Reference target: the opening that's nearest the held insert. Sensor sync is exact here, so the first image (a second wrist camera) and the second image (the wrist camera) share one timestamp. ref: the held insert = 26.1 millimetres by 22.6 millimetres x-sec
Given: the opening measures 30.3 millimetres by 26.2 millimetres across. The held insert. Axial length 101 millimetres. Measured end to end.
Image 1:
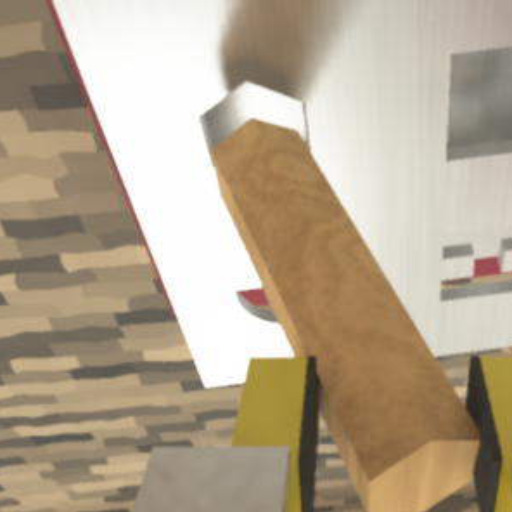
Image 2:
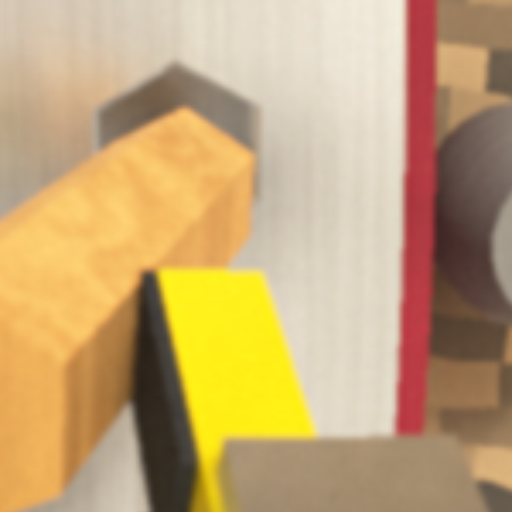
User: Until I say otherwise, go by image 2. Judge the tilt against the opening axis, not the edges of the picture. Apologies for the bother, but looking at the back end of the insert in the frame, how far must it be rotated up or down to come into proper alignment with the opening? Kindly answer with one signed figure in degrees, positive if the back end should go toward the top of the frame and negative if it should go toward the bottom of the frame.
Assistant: +2°

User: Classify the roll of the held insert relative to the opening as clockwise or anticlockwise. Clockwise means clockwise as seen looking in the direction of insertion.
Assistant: Clockwise

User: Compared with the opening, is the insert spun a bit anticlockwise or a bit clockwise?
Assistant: clockwise

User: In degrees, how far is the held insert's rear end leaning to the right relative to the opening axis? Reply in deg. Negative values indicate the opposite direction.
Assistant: -15
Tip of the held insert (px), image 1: [257, 162]
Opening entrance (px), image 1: [256, 135]
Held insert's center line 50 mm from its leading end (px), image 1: [327, 294]
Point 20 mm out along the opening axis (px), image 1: [260, 185]
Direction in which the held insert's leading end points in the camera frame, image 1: [-0.38, -0.75, 0.54]
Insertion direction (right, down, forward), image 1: [-0.12, -0.83, 0.54]
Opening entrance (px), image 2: [177, 155]
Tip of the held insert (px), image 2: [181, 188]
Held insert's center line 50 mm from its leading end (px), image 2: [95, 271]
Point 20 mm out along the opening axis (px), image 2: [183, 177]
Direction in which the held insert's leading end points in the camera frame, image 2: [0.38, -0.33, 0.87]
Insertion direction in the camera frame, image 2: [0.12, -0.32, 0.94]
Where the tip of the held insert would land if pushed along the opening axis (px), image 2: [177, 172]
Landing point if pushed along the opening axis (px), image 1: [255, 126]
